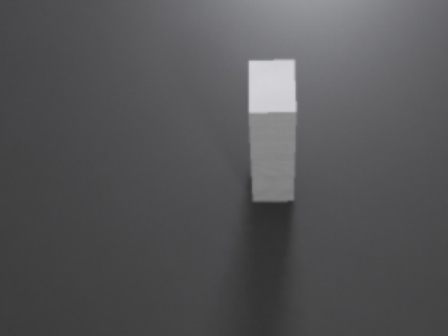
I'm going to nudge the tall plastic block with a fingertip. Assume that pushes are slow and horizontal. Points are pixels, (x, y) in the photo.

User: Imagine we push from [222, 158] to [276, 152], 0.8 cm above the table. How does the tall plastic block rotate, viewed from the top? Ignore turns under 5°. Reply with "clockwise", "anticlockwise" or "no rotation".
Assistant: clockwise

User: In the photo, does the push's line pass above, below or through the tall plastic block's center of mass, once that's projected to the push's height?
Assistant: Above it

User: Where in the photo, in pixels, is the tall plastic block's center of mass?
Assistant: [272, 134]

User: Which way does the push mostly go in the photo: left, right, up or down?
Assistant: right
